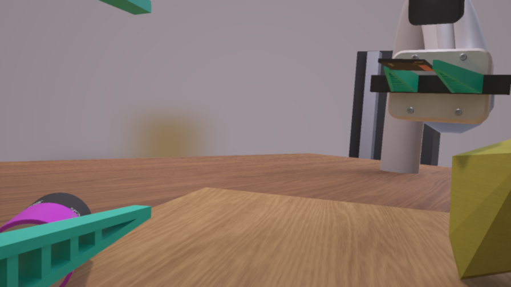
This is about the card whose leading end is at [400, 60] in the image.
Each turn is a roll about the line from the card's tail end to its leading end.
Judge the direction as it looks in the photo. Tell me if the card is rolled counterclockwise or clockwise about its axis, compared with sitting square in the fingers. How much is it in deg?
clockwise, 2.2 degrees
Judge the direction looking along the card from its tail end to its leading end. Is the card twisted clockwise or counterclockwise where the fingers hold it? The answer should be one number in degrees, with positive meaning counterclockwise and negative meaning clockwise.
+2.2
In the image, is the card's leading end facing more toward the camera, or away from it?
toward
